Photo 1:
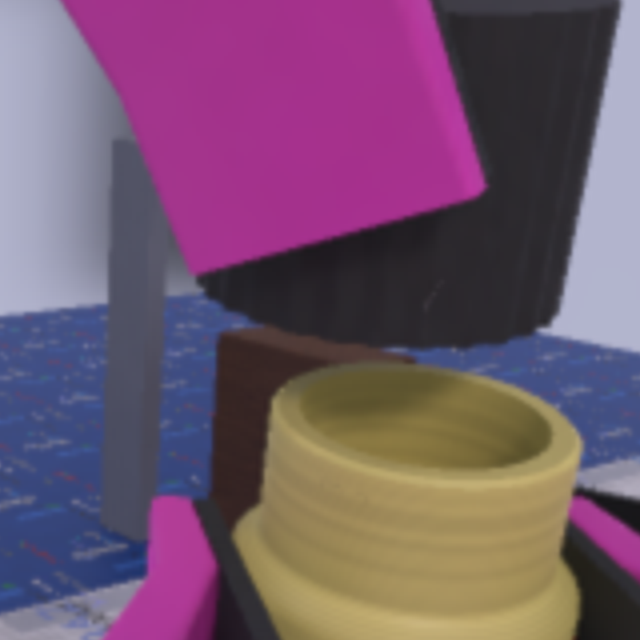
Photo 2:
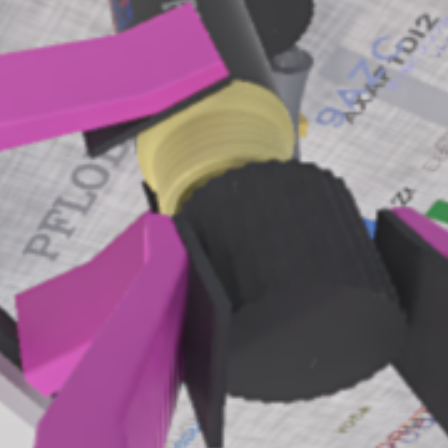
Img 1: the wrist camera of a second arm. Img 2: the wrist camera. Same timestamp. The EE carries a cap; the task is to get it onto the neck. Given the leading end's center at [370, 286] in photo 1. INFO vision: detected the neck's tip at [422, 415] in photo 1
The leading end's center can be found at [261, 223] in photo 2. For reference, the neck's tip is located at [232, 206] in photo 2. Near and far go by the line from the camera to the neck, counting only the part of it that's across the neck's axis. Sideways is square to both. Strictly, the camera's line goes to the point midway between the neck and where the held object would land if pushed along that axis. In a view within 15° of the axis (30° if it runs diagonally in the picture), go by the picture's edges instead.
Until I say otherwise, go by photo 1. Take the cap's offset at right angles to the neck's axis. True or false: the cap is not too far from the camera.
False
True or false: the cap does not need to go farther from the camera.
True
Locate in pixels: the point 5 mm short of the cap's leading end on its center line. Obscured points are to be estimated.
[378, 235]
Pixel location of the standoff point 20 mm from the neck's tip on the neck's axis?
[456, 209]
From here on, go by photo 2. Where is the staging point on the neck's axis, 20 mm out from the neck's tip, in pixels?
[255, 286]
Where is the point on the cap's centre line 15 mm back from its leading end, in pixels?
[282, 288]
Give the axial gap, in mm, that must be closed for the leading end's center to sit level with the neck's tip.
11.0 mm
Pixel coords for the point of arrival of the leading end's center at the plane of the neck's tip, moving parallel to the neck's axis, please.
[248, 181]
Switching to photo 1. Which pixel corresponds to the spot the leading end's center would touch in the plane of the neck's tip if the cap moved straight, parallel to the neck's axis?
[356, 392]
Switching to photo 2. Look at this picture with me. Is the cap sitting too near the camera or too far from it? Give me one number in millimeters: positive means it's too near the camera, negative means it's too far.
+5.7 mm
